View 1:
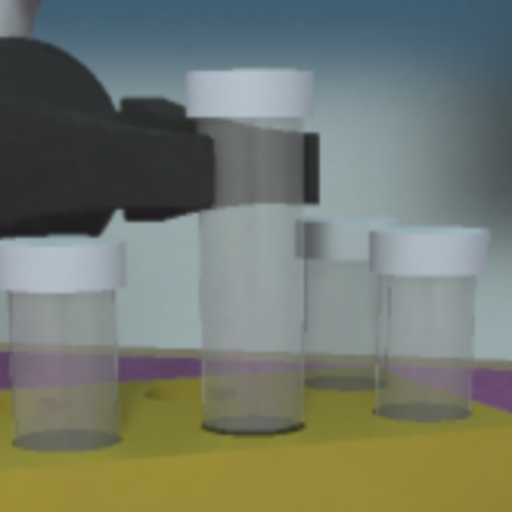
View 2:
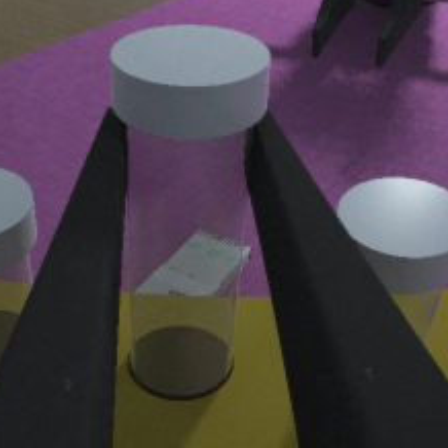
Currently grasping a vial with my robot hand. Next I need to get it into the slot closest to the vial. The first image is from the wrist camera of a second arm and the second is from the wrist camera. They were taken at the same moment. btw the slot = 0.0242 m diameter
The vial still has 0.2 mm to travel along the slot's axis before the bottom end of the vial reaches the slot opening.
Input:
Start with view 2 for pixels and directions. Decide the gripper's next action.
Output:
It's lined up and straight, so guide it straight in.
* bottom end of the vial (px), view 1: (252, 424)
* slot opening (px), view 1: (253, 425)
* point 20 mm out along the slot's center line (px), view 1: (253, 339)
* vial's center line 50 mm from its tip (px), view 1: (250, 202)
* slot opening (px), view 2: (180, 361)
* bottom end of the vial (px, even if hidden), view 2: (181, 360)
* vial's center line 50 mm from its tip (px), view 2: (187, 186)
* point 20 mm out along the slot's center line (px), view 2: (181, 301)
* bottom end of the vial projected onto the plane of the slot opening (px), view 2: (181, 361)
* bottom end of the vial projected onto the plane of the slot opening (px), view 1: (252, 425)
